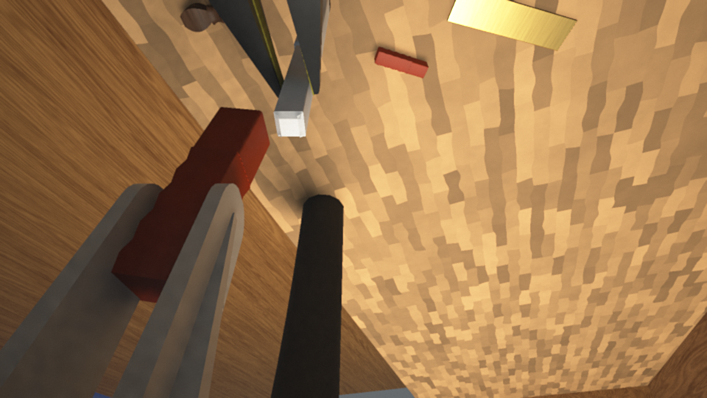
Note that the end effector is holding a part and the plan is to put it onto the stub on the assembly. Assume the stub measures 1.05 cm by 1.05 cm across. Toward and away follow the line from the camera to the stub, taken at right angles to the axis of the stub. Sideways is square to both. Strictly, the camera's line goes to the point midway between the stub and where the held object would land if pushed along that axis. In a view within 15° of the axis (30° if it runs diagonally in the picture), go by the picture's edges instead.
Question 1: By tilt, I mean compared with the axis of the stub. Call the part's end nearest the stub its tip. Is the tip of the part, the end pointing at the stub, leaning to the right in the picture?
Yes
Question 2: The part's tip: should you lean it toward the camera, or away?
away
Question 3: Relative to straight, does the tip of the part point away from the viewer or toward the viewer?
toward
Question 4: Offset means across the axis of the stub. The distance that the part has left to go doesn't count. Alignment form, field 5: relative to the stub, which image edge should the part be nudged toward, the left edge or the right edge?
Right edge
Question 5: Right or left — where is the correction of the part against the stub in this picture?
Right
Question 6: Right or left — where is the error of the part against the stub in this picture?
Left
